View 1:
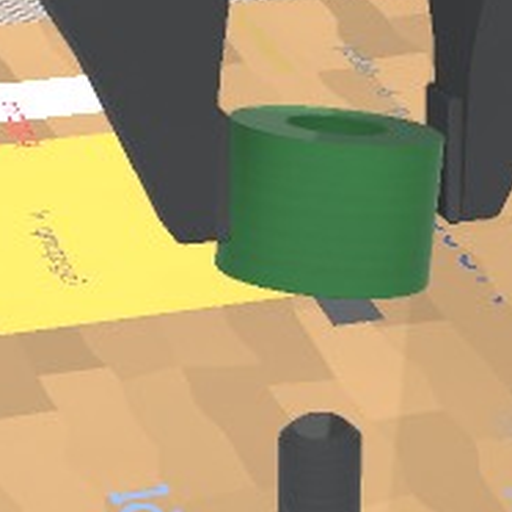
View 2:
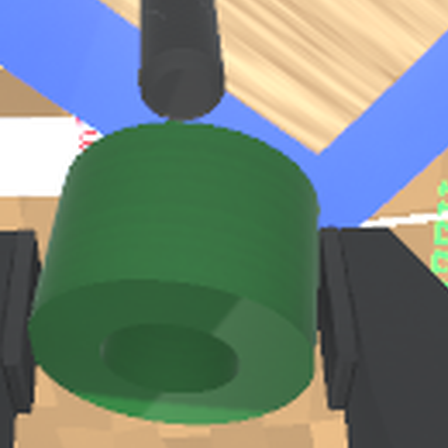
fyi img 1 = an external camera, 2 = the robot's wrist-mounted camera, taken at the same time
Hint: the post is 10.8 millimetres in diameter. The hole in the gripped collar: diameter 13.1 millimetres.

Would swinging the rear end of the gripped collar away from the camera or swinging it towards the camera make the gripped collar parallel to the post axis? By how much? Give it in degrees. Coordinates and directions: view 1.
14 degrees towards

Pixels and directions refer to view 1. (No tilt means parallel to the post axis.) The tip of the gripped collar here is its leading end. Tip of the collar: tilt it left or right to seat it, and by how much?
Right by 5°
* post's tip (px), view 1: [320, 425]
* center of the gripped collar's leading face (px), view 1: [321, 274]
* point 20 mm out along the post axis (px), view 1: [324, 285]
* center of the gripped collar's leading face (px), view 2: [190, 207]
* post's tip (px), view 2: [182, 93]
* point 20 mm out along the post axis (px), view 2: [189, 193]
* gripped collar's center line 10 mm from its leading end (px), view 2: [180, 283]
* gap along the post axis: 21.0 mm
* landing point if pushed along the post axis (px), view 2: [183, 100]
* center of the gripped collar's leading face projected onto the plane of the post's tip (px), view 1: [318, 421]
